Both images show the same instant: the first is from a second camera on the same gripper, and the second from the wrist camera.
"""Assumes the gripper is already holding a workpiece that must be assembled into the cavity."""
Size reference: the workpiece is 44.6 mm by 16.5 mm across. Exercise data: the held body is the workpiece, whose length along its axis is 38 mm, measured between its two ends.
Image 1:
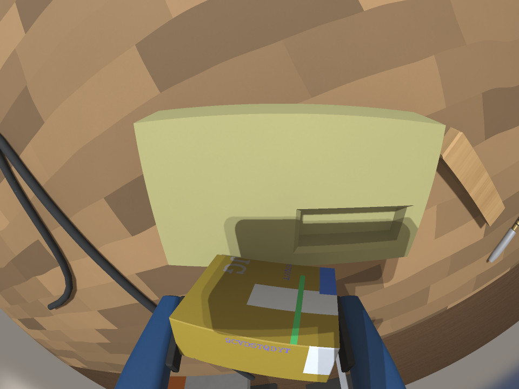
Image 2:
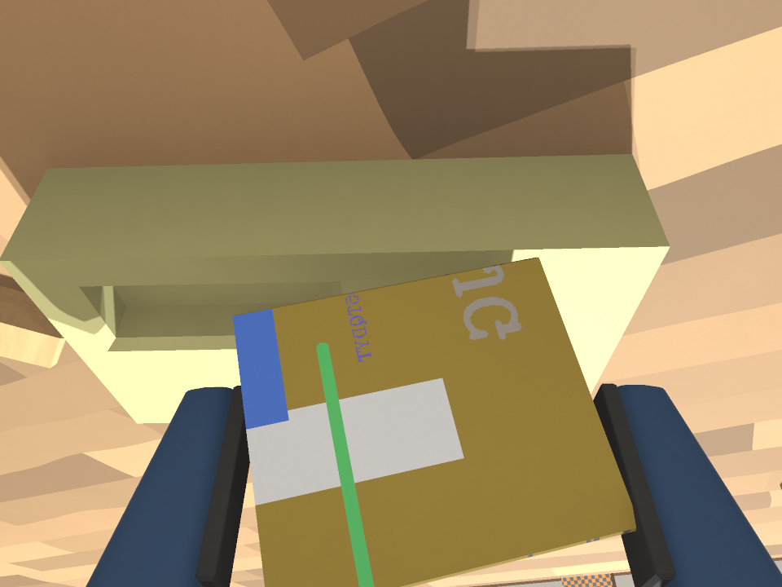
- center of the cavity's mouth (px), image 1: (356, 230)
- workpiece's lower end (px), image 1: (273, 279)
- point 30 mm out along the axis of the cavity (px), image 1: (383, 287)
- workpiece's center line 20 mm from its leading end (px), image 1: (262, 314)
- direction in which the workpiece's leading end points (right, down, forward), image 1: [0.21, -0.26, 0.94]
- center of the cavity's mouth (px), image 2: (214, 319)
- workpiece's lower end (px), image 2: (388, 307)
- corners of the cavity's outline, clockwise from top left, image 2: (74, 293), (330, 288), (339, 341), (113, 346)
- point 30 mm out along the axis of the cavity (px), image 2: (180, 477)
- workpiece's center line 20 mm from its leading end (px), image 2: (419, 434)
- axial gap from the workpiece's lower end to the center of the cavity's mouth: 9.4 mm
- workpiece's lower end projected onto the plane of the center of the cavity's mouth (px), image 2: (388, 261)
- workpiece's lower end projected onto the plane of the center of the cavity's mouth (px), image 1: (272, 263)
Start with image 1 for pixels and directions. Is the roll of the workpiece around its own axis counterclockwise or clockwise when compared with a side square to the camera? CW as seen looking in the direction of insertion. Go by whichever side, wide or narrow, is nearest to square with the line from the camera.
counterclockwise
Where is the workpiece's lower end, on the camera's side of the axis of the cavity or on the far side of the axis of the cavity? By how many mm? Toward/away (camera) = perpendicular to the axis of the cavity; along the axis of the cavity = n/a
5.2 mm to the far side
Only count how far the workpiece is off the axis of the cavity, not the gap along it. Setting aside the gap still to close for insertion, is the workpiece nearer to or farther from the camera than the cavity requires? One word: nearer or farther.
farther
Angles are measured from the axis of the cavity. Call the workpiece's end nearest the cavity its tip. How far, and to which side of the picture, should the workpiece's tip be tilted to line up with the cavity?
8° to the left
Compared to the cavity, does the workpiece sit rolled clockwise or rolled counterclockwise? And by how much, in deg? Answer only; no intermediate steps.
1° clockwise
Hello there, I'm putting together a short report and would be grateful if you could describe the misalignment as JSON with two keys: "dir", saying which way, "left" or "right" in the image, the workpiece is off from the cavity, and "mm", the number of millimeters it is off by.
{"dir": "left", "mm": 36.1}
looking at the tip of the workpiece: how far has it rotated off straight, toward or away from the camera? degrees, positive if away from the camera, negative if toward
+16°
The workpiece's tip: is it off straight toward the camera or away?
Away, by 16°.
